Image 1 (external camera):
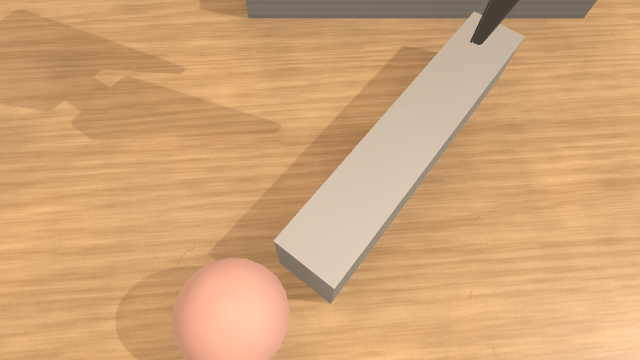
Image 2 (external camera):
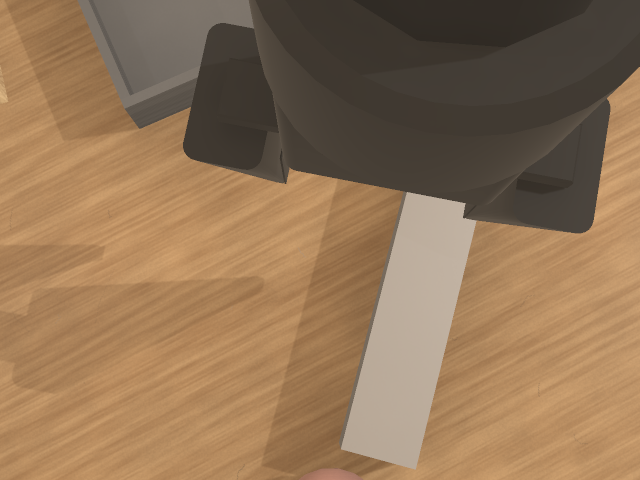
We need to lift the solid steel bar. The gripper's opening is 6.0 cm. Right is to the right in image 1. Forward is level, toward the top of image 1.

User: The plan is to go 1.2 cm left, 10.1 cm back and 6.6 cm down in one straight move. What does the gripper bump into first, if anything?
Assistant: The solid steel bar
